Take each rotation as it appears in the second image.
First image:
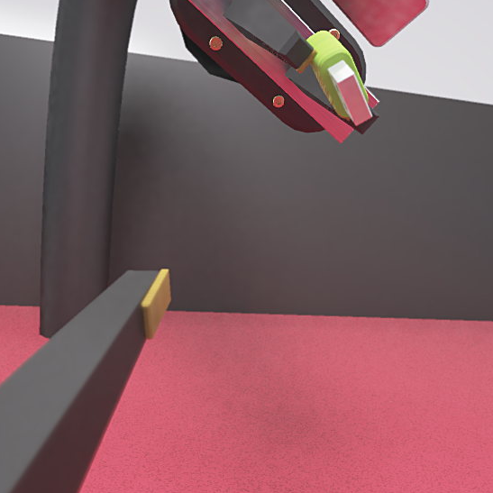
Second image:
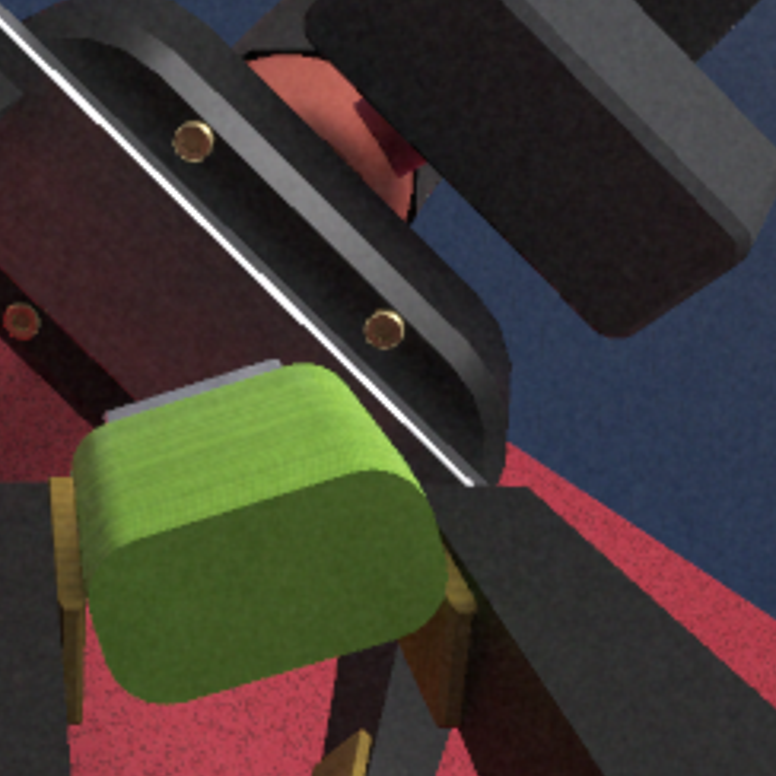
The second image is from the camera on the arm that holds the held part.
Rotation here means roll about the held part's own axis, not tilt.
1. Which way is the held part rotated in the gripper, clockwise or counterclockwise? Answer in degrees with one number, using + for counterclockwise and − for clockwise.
18.8
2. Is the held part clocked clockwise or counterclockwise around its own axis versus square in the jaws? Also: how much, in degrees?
Counterclockwise, 18.8°
